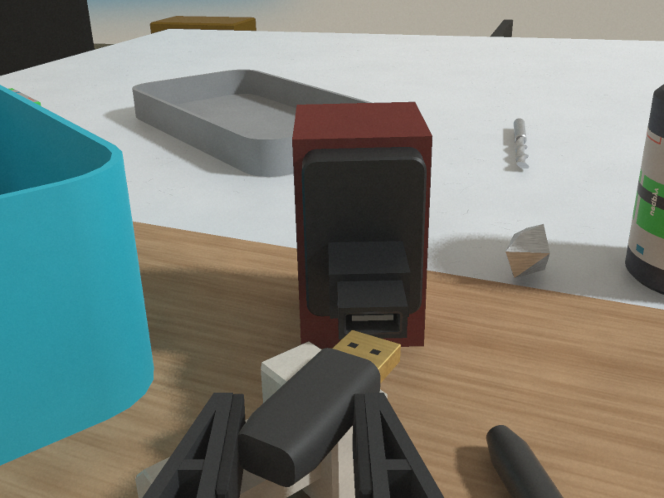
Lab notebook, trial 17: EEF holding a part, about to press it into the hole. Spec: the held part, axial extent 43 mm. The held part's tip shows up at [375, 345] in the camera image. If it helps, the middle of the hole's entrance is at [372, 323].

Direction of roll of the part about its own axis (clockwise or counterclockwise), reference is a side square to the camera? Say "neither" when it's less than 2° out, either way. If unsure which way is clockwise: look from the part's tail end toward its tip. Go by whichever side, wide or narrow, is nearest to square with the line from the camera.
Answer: Counterclockwise

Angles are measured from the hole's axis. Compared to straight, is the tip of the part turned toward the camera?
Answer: No

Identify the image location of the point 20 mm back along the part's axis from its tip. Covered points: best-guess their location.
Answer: [330, 392]

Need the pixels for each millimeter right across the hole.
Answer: 4.3

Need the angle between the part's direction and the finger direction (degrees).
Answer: 30.3

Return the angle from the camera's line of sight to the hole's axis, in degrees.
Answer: 31.1

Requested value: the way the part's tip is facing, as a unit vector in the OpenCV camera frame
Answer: [0.50, -0.35, 0.79]

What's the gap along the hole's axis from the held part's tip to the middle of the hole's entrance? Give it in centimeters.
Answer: 0.95 cm

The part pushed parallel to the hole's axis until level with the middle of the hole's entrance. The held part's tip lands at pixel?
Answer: [373, 323]
